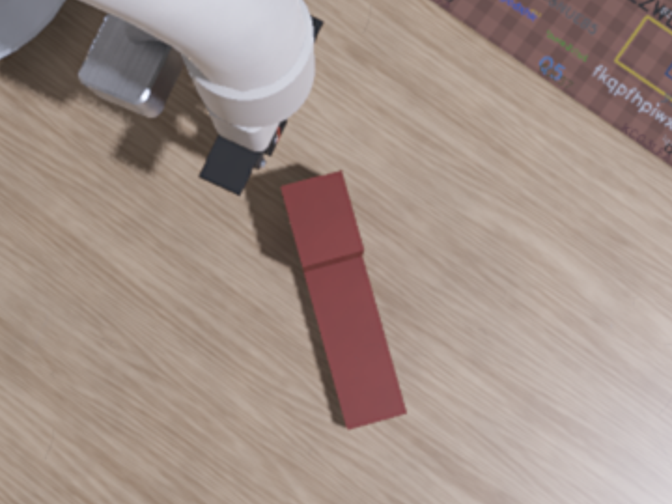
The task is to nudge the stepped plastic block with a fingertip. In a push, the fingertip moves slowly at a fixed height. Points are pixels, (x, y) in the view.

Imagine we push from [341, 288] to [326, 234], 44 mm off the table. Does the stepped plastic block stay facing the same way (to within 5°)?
Yes

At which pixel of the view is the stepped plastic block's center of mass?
[335, 271]

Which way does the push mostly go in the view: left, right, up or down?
up
